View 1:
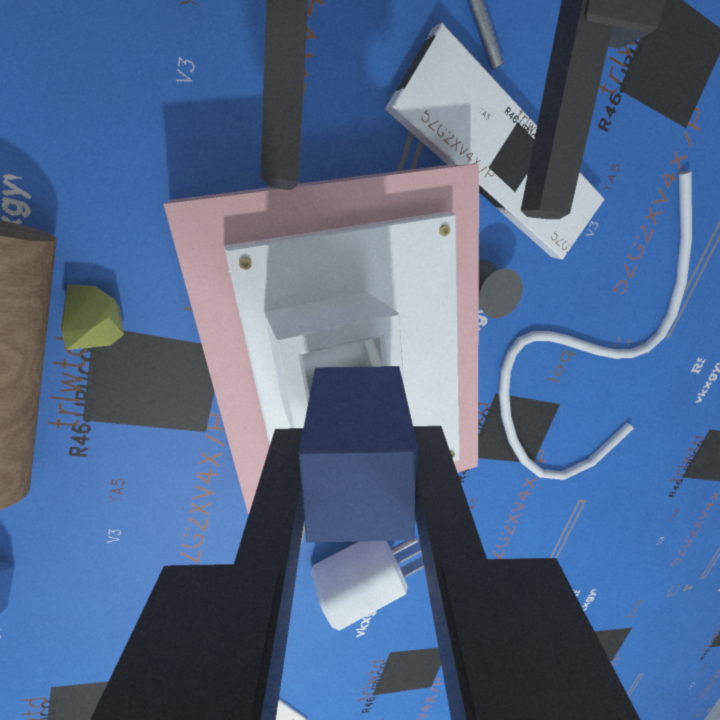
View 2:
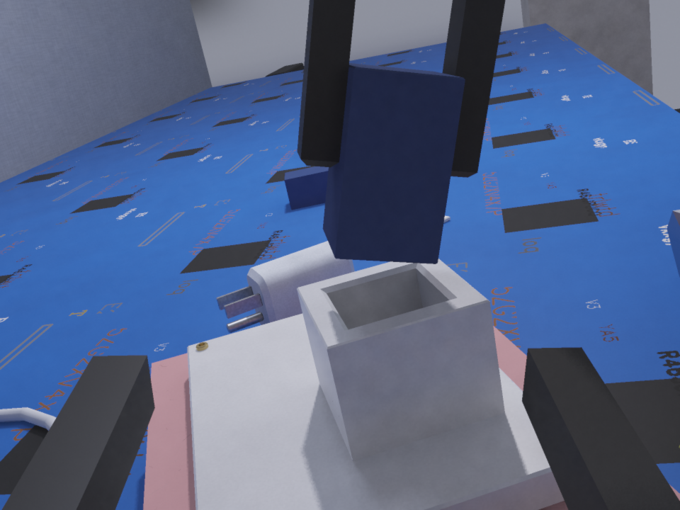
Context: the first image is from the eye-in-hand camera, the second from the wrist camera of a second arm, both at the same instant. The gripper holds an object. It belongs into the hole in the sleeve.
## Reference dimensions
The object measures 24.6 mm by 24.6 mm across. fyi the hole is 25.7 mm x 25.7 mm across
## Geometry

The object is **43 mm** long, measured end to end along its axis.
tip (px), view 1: (357, 403)
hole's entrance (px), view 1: (347, 383)
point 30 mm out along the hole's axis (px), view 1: (379, 428)
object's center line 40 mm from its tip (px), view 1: (359, 490)
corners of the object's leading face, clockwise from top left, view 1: (315, 366), (399, 365), (397, 437), (319, 438)
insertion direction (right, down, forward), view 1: [-0.31, -0.37, 0.88]
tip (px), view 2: (376, 246)
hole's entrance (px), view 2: (384, 293)
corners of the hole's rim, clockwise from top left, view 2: (325, 289), (415, 264), (450, 297), (348, 327)
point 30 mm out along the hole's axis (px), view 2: (362, 180)
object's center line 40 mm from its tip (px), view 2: (396, 82)
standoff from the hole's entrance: 12 mm
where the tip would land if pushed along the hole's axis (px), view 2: (385, 290)
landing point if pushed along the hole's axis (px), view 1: (346, 386)
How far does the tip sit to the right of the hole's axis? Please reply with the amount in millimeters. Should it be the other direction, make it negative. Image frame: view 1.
0
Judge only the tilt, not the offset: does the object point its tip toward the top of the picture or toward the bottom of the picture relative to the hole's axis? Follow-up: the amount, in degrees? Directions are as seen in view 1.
up, 1 deg
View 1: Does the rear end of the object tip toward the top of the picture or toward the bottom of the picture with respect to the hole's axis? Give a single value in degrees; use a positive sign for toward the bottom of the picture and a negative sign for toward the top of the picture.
1
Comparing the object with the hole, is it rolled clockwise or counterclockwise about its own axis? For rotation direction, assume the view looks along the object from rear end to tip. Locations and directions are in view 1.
clockwise
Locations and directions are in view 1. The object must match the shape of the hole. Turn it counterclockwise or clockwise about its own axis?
counterclockwise
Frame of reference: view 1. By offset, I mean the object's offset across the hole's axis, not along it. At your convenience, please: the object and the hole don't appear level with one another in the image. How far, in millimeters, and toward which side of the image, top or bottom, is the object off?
Toward the bottom, 1 mm
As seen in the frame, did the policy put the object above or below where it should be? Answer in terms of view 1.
Below
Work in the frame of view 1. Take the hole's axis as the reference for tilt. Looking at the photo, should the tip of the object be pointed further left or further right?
It should be pointed further left.
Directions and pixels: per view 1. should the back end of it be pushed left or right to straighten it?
right
